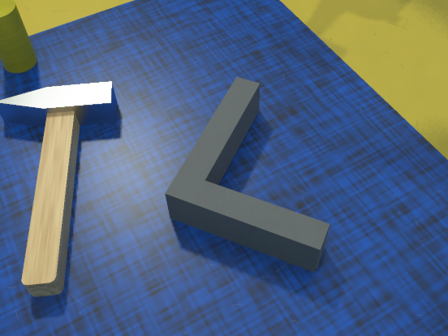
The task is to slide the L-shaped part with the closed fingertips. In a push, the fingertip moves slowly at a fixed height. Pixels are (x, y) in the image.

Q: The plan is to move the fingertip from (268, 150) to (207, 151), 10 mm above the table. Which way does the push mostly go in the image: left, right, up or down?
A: left

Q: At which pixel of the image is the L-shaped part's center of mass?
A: (233, 178)

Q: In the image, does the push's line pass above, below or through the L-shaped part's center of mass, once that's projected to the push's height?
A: Above it

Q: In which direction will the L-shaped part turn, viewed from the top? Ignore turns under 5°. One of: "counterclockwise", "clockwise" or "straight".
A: counterclockwise
